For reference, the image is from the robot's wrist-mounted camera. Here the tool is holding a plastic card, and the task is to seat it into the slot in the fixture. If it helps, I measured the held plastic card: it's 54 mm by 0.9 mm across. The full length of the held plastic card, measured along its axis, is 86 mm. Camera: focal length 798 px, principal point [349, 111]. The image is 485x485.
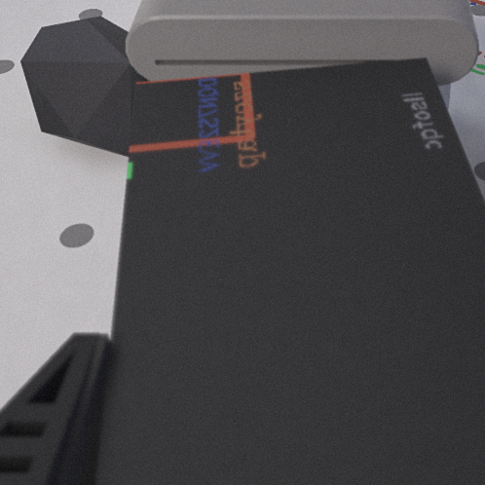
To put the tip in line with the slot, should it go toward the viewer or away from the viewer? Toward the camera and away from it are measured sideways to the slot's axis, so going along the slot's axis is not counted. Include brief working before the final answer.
Tip at [284, 71], slot at [290, 62]
Gap along the axis ≈ 10.7 mm
Pushed straight in, it lands at [287, 39]
Its miss has a component of 22.3 px toward the viewer
Scale that way ≈ 4.19 px/mm
Offset = 22.3 / 4.19 = 5.3 mm
Answer: away
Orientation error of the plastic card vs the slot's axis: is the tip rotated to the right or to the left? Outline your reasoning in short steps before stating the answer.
Tip at [284, 71]
50 mm back along its center line: [316, 278]
If it were straight, that would be at [260, 281]
The difference has a component of 54.4 px to the right
At about 7.3 px/mm, that's 54.4 / 7.3 = 7.5 mm
Its tail end leans asin(7.5 / 50) = 9° that way, so its tip points to the left
Answer: left
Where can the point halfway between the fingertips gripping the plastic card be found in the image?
[338, 361]
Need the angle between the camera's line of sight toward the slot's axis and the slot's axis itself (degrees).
35 deg
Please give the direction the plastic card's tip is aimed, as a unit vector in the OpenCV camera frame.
[-0.15, -0.61, 0.78]
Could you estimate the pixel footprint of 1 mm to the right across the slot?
5.0
